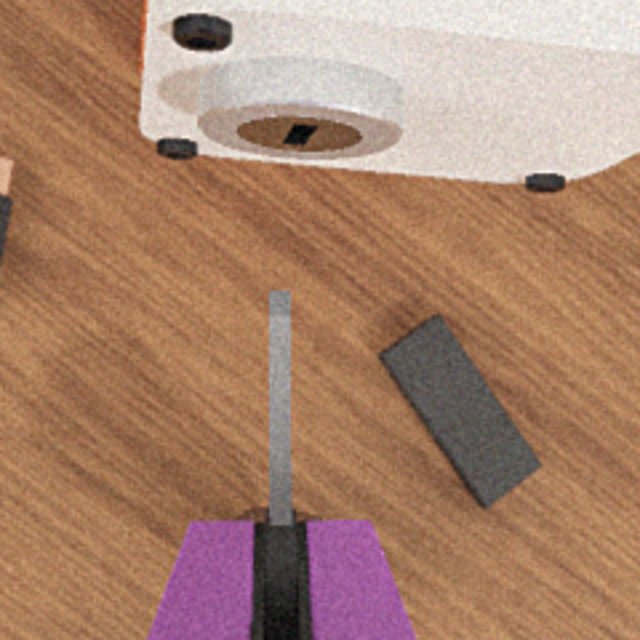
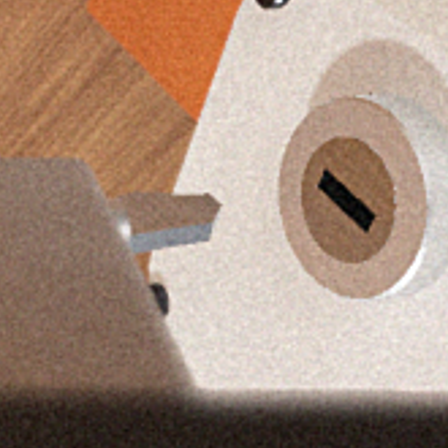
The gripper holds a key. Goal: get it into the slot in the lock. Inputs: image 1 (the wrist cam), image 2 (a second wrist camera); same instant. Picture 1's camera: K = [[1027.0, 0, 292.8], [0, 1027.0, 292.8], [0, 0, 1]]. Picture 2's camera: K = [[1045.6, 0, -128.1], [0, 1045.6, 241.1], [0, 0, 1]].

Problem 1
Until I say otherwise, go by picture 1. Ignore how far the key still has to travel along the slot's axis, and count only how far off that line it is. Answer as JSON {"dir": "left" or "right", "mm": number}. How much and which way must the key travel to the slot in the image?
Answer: {"dir": "right", "mm": 1}
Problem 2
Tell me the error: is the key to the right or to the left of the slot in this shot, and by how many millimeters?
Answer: To the left, 1 millimeter
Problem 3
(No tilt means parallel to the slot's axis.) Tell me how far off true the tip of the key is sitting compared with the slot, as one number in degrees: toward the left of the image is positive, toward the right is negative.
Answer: 3°
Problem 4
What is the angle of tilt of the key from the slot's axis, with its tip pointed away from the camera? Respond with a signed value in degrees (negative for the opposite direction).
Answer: -3
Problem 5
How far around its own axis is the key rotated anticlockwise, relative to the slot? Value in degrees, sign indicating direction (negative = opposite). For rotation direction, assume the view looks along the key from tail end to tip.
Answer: 9
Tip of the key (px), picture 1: (279, 291)
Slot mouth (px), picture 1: (299, 134)
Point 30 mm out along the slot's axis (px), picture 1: (285, 392)
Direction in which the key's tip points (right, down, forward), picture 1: [-0.01, -1.00, 0.07]
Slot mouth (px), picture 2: (346, 200)
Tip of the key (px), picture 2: (213, 208)
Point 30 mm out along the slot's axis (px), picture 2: (120, 229)
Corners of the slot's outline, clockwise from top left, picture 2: (325, 167), (376, 214), (366, 234), (317, 186)
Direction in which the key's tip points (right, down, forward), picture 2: [0.96, -0.14, 0.24]
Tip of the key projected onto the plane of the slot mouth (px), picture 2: (350, 190)
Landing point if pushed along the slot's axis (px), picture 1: (288, 133)
